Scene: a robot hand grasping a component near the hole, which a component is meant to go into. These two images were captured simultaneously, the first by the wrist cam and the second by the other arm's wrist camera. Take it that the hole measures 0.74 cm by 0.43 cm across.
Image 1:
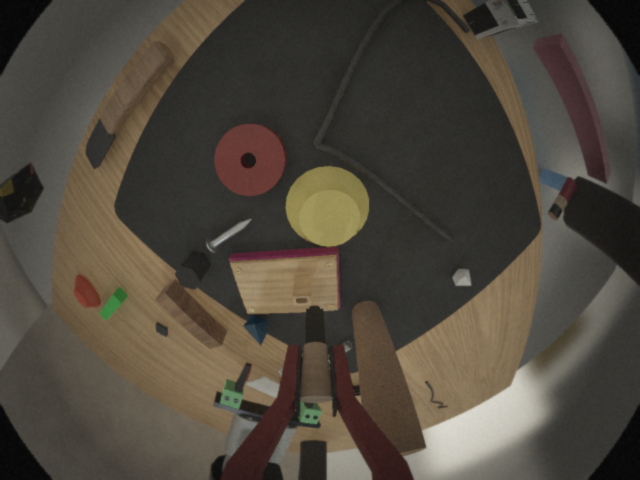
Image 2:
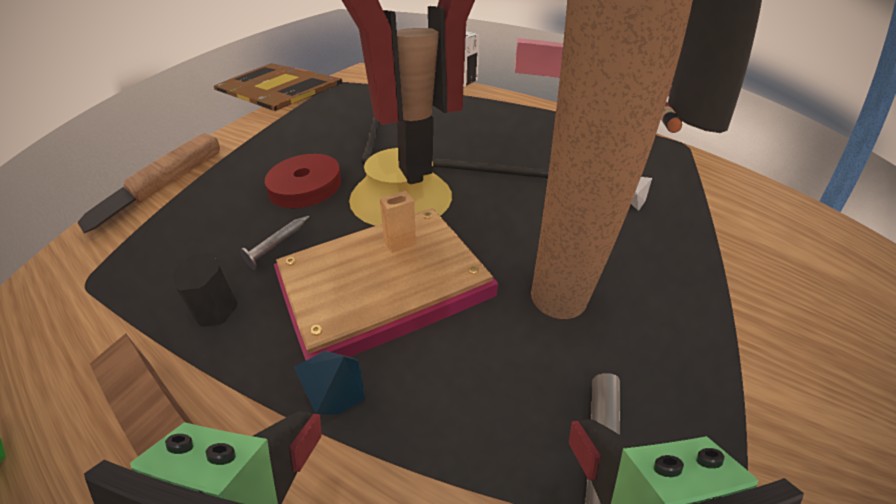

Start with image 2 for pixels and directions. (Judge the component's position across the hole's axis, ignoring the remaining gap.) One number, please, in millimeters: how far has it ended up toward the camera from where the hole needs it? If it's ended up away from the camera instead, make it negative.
-2.7 mm

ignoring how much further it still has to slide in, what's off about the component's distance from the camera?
it's too far

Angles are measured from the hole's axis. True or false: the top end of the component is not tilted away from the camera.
True

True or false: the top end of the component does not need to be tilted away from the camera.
False

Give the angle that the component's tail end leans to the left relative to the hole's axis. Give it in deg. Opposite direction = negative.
-1

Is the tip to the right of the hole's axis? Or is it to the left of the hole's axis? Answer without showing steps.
Right

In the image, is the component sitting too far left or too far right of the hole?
Right

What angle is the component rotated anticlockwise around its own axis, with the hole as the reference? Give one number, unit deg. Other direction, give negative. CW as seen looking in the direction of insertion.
-5
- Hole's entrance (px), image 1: (301, 300)
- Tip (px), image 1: (314, 307)
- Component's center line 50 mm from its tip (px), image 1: (316, 386)
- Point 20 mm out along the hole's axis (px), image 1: (300, 325)
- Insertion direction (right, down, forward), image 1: [-0.02, -0.46, 0.89]
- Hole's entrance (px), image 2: (396, 199)
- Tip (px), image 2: (415, 181)
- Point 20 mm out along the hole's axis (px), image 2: (393, 153)
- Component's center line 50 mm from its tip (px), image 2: (415, 52)
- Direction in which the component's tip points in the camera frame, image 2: [-0.04, 0.71, 0.70]
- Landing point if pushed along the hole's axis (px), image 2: (415, 194)
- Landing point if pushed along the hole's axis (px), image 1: (314, 300)
